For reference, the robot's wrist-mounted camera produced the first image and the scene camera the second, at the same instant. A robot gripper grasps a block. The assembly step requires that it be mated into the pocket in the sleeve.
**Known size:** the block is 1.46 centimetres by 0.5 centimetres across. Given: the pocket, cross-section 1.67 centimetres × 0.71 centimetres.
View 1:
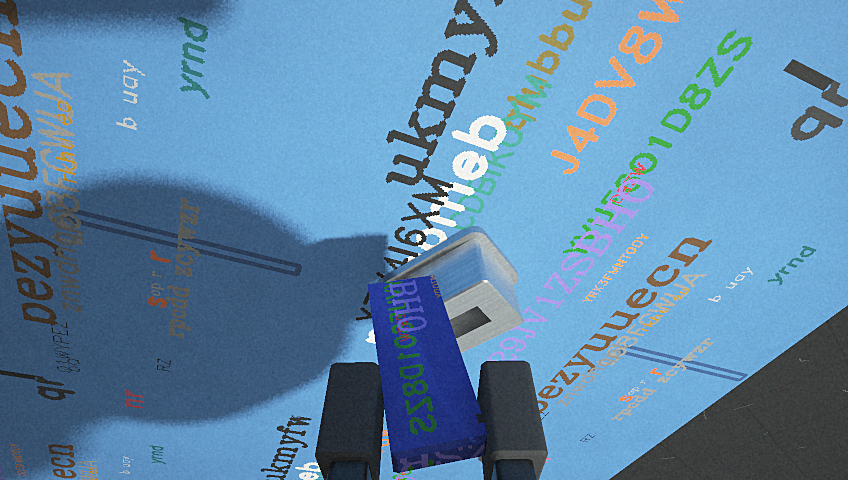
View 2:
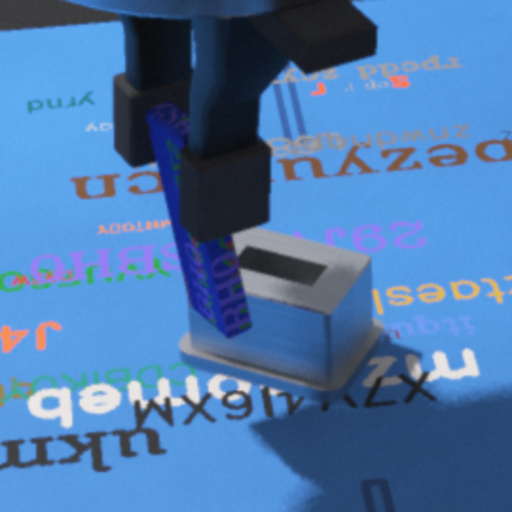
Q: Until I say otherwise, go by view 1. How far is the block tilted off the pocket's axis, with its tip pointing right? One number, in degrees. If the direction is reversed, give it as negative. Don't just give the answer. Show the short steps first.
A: Tip at (401, 286)
30 mm back along its center line: (427, 397)
If it were straight, that would be at (403, 410)
The difference has a component of 25.2 px right
At about 5.92 px/mm, that's 25.2 / 5.92 = 4.3 mm
Its back end leans asin(4.3 / 30) = 8° that way, so its tip points left
So: -8

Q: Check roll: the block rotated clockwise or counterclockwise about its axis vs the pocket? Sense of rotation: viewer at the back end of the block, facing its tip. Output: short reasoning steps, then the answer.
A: Across its tip, its midline runs from (371, 290) to (430, 282)
Matched to the pocket, that would run from (378, 302) to (424, 269)
So it's rolled about 35° clockwise
So: Clockwise

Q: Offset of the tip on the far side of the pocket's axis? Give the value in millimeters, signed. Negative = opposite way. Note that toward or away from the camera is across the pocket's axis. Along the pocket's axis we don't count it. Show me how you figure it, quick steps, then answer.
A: View 1: tip at (401, 286), pocket at (456, 327)
View 2: tip at (221, 319), pocket at (278, 265)
Let g be the gap along the axis, d the offset away from view 1's camera, and s the offset to the right in view 1
s ≈ -12.1 mm
In view 1 it looks -10.4 mm out along the axis: 0.77 g + 0.64 d + 0.04 s = -10.4
In view 2 it looks -10.4 mm across the axis (right is positive): 0.86 d - 0.52 s = -10.4
Solving: g = 3.3 mm, d = -19.4 mm
So: -19.4

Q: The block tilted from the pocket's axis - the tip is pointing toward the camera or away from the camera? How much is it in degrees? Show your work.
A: If it were straight, the block would be seen about 45° from end-on
It's seen about 40° from end-on
Its back end leans 45 - 40 = 5° toward the camera, so its tip points away from the camera
So: Away, 5 deg
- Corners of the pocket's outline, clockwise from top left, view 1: (421, 334), (477, 305), (491, 321), (437, 347)
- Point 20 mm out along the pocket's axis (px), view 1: (466, 398)
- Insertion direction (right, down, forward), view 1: [-0.05, -0.63, 0.78]
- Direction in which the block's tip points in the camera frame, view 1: [-0.19, -0.54, 0.82]
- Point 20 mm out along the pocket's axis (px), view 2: (275, 174)
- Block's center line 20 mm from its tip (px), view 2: (199, 222)
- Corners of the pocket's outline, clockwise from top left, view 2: (246, 245), (328, 265), (311, 286), (229, 265)
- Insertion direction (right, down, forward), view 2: [0.04, 0.88, 0.48]
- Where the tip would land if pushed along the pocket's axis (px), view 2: (222, 335)
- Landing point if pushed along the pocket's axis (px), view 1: (401, 276)
